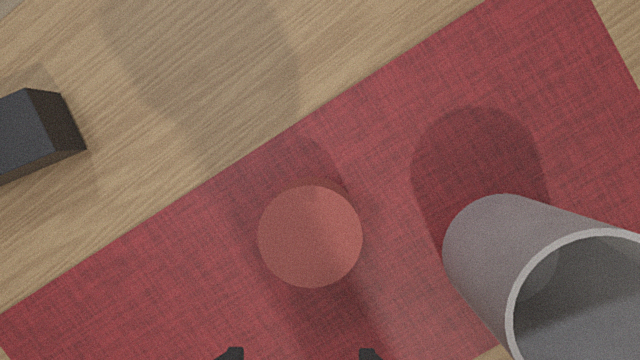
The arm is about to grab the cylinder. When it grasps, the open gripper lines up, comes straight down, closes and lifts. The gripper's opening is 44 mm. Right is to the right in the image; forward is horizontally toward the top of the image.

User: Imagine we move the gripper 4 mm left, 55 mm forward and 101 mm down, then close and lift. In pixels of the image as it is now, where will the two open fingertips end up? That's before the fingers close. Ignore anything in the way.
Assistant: (270, 180) and (340, 180)

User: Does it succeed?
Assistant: No
